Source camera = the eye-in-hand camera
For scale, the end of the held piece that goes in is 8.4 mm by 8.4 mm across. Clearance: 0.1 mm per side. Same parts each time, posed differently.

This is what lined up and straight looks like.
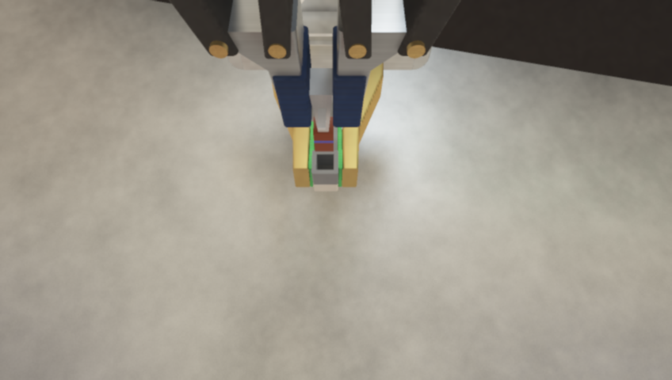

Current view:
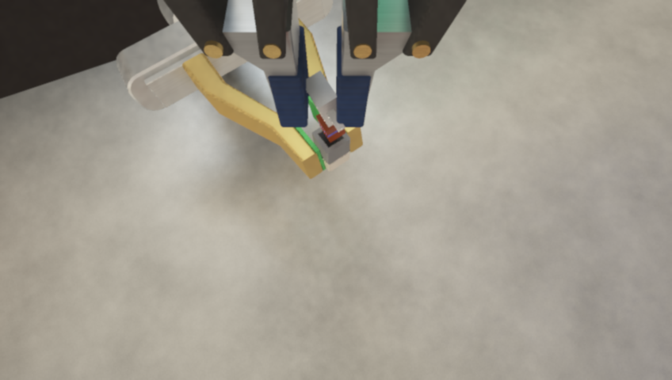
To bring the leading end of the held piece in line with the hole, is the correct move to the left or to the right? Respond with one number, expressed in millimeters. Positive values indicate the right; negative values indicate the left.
-1.3

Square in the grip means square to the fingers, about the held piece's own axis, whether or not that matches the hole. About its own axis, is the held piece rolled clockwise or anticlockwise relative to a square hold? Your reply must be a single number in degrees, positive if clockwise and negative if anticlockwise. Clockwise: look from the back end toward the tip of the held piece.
-31

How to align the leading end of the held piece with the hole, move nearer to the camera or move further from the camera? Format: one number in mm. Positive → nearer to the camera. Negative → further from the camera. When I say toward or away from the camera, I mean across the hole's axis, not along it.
1.0
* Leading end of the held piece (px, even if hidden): [333, 130]

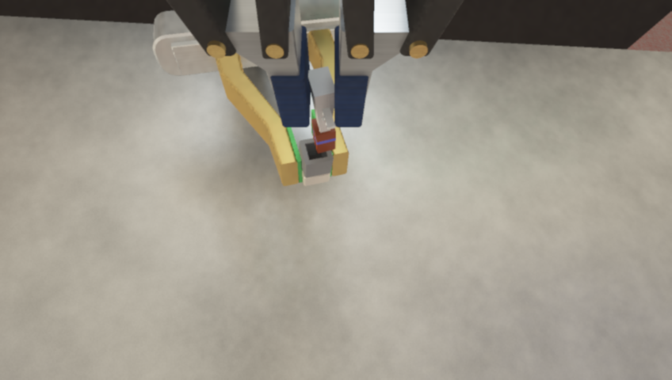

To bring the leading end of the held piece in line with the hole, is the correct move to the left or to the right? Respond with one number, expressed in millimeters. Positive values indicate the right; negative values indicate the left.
-3.3

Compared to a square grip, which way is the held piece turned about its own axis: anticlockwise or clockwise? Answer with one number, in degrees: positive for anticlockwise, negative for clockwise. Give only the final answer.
15

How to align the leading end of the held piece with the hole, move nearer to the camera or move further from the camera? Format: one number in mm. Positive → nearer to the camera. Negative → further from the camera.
1.3
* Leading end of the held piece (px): [324, 143]

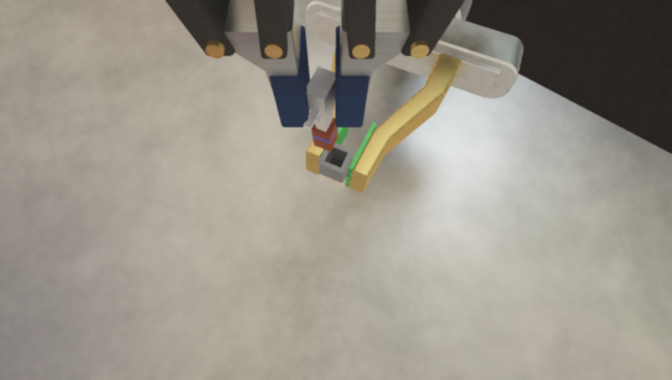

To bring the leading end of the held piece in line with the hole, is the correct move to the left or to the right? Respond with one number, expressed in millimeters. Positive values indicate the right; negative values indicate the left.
4.3

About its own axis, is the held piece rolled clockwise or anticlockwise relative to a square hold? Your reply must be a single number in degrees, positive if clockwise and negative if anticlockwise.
24

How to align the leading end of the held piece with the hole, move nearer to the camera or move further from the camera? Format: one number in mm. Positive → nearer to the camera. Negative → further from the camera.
2.4
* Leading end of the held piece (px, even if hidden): [326, 141]

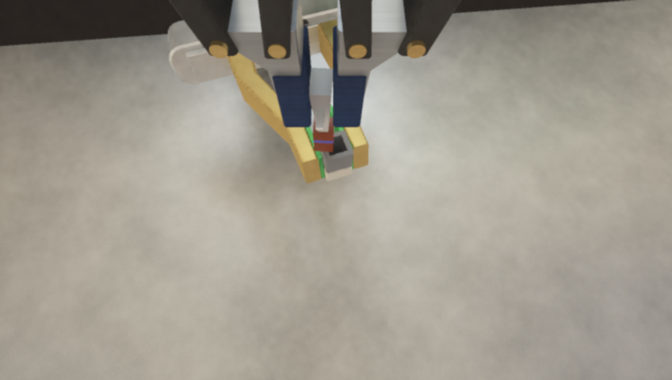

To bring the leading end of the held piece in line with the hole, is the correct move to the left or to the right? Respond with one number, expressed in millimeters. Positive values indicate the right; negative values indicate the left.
5.3

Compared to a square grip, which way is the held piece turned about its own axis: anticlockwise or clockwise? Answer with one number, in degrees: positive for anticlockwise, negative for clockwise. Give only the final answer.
-3

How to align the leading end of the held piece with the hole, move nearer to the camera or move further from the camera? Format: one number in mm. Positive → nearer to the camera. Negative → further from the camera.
-1.2
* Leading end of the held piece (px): [324, 143]

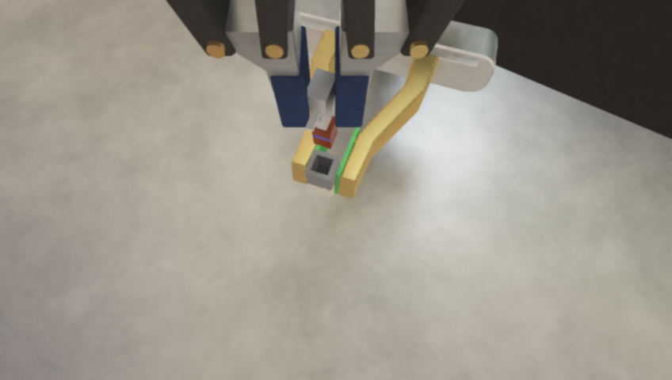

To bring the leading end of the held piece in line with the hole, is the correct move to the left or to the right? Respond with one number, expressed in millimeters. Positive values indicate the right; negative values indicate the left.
-3.0

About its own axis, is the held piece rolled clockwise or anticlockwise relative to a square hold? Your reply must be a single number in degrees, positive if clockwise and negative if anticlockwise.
20

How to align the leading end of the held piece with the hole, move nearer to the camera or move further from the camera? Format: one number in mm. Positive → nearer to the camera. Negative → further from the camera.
7.8
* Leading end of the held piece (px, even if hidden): [325, 138]

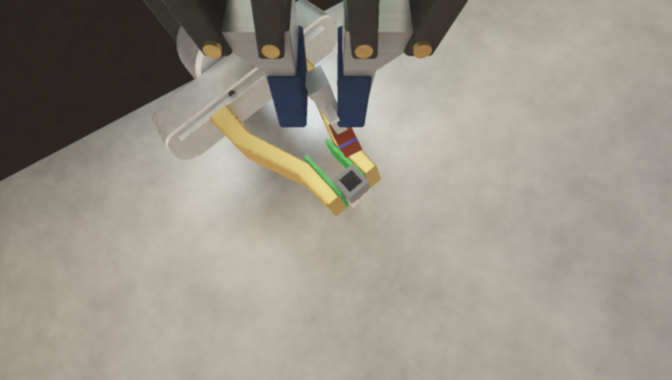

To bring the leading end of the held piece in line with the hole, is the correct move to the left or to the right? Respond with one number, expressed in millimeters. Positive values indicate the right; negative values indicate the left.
-4.3

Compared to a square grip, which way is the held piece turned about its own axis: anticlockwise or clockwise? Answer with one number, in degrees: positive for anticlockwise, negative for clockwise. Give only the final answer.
19

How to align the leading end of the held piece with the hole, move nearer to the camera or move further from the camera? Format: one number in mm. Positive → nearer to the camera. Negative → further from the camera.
6.1
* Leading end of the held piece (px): [351, 147]

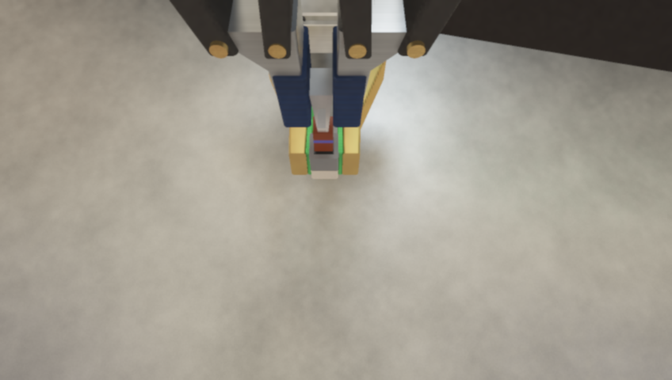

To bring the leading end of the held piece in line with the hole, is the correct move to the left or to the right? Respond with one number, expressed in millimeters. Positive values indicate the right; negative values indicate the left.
0.0

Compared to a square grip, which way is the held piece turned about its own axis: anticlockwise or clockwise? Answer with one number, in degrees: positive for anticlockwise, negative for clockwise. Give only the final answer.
0

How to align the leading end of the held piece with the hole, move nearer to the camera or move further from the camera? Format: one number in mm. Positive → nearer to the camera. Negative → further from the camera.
0.0
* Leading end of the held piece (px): [323, 143]
